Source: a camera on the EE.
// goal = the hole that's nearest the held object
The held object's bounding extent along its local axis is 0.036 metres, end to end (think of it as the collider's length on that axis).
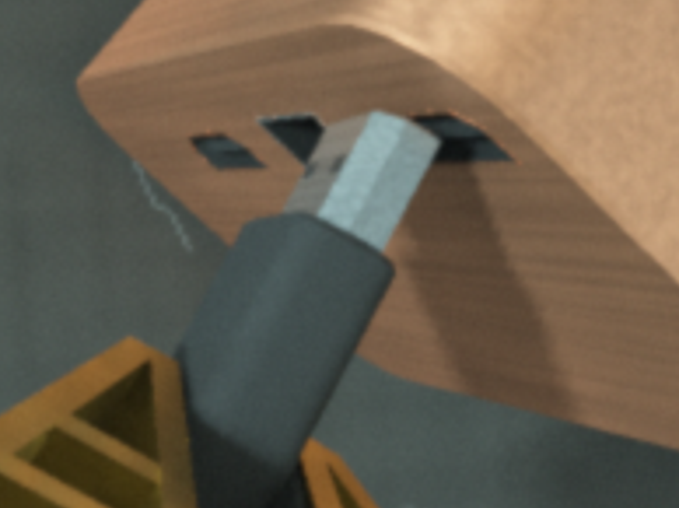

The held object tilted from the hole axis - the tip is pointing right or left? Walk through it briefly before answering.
Tip at (378, 131)
20 mm back along its center line: (245, 378)
If it were straight, that would be at (203, 348)
The difference has a component of 51.6 px right
At about 14.52 px/mm, that's 51.6 / 14.52 = 3.6 mm
Its back end leans asin(3.6 / 20) = 10° that way, so its tip points left
Final answer: Left
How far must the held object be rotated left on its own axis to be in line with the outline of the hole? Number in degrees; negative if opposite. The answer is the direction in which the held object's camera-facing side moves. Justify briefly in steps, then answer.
Across its tip, its midline runs from (351, 115) to (404, 147)
Matched to the hole, that would run from (353, 115) to (403, 147)
So it's rolled about 6° left
Final answer: -6
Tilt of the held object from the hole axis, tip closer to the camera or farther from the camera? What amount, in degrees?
Closer, 3°
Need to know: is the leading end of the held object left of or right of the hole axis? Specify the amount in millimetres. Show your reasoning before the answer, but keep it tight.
Tip at (378, 131), hole at (439, 139)
Gap along the axis ≈ 2.0 mm
Pushed straight in, it lands at (395, 110)
Its miss has a component of 52.6 px left
Scale that way ≈ 14.19 px/mm
Offset = 52.6 / 14.19 = 3.7 mm
Final answer: Left, 3.7 mm
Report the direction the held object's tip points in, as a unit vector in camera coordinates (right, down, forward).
[0.48, -0.87, 0.13]
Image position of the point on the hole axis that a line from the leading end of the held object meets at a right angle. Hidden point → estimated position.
(422, 160)
